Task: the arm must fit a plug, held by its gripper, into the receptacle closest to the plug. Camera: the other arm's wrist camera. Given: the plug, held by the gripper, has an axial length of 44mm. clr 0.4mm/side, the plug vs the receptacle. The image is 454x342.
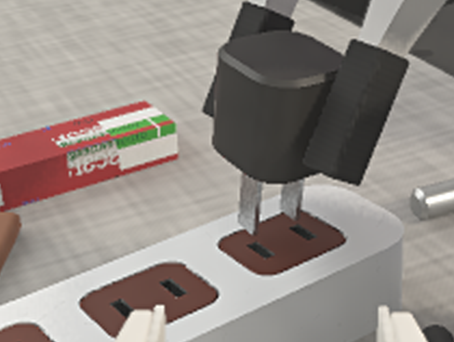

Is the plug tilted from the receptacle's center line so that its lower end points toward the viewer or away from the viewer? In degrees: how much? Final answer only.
Away, 2.6 deg
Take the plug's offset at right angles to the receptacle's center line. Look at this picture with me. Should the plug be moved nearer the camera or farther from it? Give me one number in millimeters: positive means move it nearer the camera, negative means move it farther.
+3.8 mm
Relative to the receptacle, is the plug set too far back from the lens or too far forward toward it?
Too far back from the lens, 3.8 mm.
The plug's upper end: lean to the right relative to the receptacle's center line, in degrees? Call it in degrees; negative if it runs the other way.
+7.1
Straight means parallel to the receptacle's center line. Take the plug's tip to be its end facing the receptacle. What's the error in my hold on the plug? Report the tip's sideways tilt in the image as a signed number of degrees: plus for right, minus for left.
-7.1°
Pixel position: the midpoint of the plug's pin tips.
(268, 222)
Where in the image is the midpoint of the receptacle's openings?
(282, 241)
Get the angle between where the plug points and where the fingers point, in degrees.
27.7 deg
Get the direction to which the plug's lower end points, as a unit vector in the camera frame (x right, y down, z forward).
[-0.08, 0.86, 0.51]
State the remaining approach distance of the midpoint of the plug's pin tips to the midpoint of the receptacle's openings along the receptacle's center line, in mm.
3.1 mm
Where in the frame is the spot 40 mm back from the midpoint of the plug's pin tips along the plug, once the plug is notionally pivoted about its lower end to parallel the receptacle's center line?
(261, 68)
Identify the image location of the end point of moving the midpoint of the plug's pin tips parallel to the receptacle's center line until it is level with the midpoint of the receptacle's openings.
(269, 233)
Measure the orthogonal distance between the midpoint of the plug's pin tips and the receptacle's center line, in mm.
4.8 mm
